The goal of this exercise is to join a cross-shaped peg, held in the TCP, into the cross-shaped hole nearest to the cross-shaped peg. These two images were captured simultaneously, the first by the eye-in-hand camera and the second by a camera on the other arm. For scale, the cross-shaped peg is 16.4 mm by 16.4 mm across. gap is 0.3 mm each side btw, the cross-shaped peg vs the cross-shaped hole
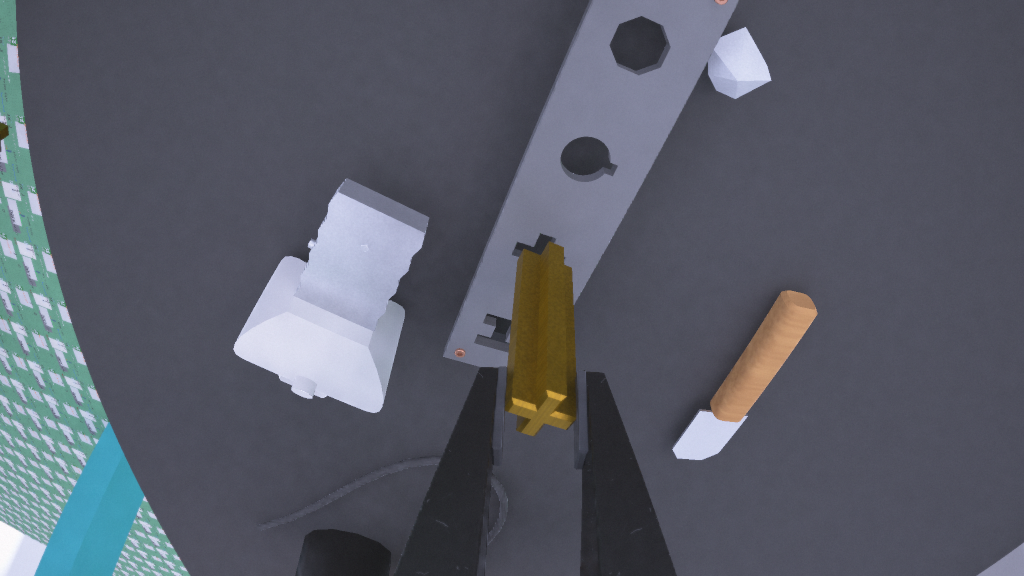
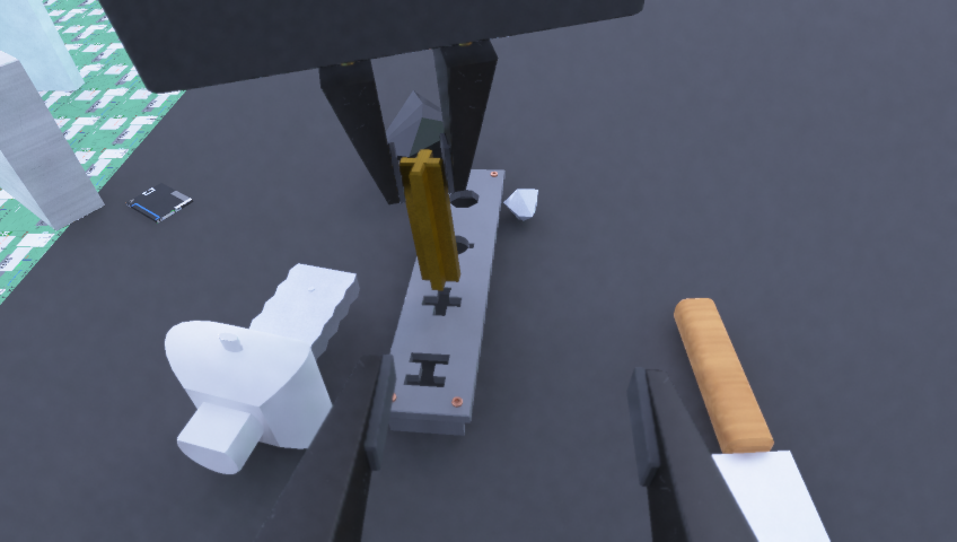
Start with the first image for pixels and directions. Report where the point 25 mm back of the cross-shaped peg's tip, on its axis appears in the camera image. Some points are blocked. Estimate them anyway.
x=543, y=314

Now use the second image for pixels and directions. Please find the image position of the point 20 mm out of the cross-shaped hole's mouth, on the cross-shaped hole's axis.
x=437, y=268

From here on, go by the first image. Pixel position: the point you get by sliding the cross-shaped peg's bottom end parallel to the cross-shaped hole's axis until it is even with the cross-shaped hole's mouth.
x=544, y=245

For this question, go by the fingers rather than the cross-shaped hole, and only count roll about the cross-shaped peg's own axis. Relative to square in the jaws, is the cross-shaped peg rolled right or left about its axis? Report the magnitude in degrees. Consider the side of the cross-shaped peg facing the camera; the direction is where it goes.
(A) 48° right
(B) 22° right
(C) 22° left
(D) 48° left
B

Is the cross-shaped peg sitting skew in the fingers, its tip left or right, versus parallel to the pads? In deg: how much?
1° right

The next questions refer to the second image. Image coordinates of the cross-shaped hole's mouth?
x=441, y=301

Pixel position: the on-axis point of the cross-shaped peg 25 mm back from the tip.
x=433, y=234

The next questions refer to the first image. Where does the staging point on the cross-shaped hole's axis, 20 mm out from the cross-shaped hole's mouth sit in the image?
x=539, y=295

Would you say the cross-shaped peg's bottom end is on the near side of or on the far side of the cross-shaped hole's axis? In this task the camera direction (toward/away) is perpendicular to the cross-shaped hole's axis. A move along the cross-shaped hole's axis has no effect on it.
near side

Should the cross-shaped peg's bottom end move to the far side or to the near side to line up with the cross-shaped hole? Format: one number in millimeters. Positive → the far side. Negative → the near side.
4.2

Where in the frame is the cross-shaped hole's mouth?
x=538, y=256

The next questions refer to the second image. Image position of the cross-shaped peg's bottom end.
x=441, y=278

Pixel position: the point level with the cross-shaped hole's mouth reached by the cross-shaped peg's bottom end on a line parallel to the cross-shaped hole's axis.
x=443, y=293

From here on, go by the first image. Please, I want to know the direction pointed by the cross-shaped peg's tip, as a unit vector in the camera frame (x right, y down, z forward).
[0.06, -0.61, 0.79]

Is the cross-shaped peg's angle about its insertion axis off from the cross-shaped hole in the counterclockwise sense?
No.

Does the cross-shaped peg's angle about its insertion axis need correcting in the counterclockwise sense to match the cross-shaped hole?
Yes.

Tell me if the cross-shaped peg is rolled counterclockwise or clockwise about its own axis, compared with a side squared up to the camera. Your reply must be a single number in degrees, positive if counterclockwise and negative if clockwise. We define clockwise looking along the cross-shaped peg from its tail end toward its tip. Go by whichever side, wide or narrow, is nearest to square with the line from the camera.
-24

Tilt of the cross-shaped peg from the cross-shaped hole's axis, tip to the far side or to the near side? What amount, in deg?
1° to the far side

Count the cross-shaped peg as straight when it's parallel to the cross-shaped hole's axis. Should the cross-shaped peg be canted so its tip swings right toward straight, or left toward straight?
Left

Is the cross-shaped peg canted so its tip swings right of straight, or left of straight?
Right

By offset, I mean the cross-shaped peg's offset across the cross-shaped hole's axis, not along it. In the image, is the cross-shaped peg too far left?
No

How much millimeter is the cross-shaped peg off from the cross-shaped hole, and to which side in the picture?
1.9 mm to the right

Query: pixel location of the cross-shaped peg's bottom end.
x=544, y=262
